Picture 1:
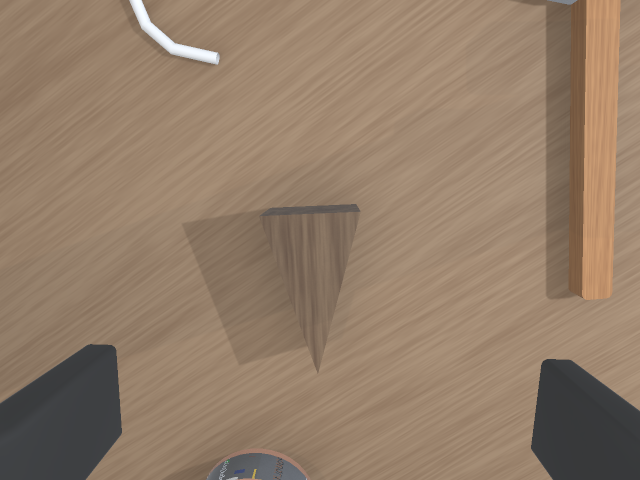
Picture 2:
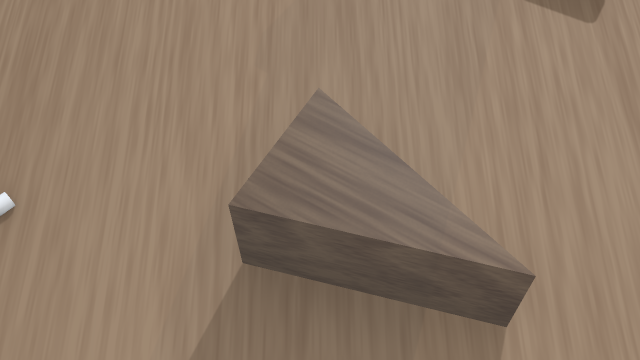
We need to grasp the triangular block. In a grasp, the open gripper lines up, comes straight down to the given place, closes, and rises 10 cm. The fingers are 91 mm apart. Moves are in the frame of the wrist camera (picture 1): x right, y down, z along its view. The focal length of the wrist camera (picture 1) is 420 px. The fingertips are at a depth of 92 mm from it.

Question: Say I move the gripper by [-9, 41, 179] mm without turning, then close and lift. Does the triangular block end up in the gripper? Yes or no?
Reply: Yes

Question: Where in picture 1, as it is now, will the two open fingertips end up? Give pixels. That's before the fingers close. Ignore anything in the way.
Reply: [236, 356] and [377, 360]
